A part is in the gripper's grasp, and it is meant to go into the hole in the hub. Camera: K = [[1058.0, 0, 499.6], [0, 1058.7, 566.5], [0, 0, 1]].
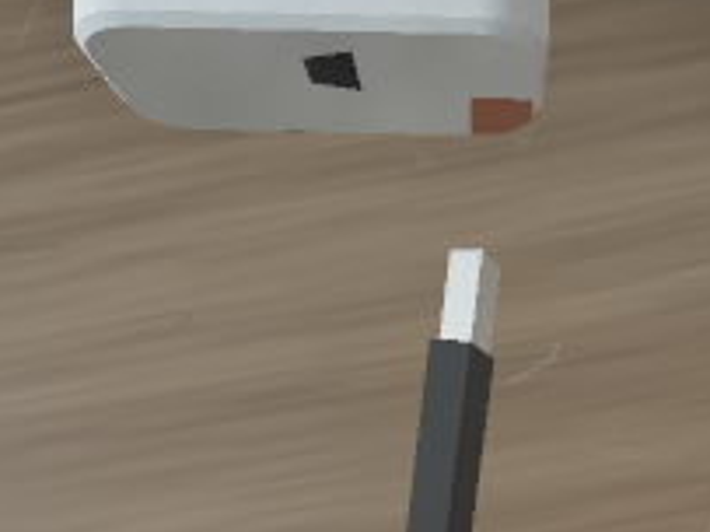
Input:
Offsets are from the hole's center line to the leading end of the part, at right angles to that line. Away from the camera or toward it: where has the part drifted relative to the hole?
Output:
Away from it

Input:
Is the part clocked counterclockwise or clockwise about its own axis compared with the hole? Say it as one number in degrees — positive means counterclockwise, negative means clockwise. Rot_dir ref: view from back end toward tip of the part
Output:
17

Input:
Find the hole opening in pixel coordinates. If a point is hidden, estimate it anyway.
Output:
(331, 71)

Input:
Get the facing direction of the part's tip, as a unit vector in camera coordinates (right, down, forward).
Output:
[0.13, -0.99, -0.02]

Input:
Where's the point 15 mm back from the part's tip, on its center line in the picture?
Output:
(456, 405)

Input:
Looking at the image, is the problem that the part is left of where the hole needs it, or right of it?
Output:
It's right of it.

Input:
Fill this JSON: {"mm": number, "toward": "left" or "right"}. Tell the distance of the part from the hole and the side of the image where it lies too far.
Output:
{"mm": 13.6, "toward": "right"}

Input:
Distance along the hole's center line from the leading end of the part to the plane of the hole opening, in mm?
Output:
12.1 mm

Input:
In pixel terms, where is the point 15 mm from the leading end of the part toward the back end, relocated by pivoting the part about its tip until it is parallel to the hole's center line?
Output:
(472, 406)

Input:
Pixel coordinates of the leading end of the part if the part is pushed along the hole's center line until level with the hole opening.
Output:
(476, 137)

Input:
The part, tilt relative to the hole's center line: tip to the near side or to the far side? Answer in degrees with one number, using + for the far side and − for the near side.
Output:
-1

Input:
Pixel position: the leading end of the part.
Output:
(474, 257)

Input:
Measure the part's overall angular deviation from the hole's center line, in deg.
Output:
6
